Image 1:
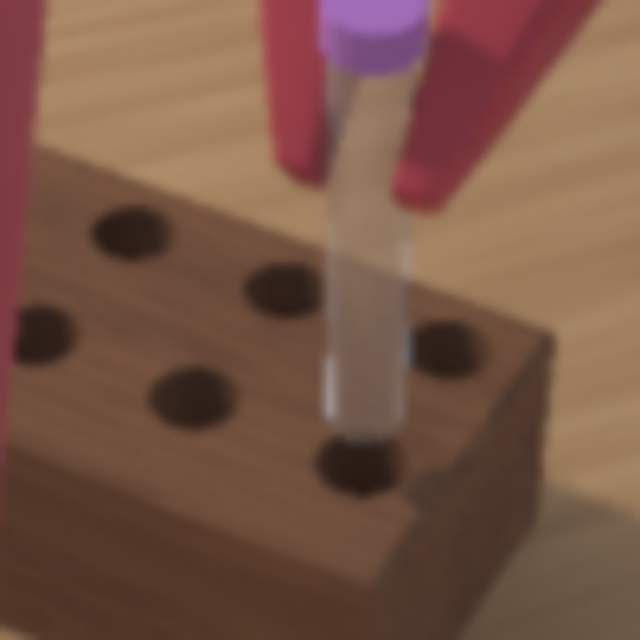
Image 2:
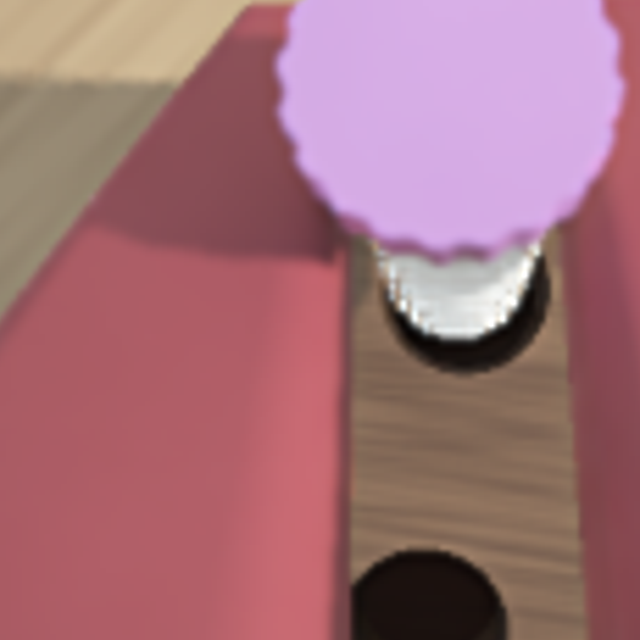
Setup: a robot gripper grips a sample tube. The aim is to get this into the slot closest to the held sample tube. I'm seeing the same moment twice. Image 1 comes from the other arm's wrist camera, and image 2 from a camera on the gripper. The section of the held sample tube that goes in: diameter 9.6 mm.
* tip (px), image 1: (365, 415)
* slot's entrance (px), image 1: (361, 463)
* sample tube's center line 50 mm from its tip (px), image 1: (372, 116)
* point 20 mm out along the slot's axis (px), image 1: (368, 346)
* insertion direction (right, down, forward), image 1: [-0.08, 0.84, 0.54]
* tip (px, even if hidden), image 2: (456, 267)
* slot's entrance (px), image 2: (464, 288)
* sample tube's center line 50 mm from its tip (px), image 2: (452, 153)
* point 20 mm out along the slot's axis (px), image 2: (465, 282)
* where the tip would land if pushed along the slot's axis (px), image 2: (457, 271)
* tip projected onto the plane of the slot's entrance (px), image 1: (362, 470)
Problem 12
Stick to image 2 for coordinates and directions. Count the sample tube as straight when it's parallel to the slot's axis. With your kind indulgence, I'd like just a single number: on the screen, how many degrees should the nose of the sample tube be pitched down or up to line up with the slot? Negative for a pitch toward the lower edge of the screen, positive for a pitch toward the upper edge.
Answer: +4.0°
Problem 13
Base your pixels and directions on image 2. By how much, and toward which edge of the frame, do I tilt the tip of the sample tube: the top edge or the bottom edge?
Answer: 4.0° toward the top edge
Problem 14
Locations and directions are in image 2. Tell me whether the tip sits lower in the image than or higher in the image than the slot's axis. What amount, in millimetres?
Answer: higher, 1.2 mm
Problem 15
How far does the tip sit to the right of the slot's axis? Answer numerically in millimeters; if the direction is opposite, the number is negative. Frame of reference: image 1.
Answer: 0.1
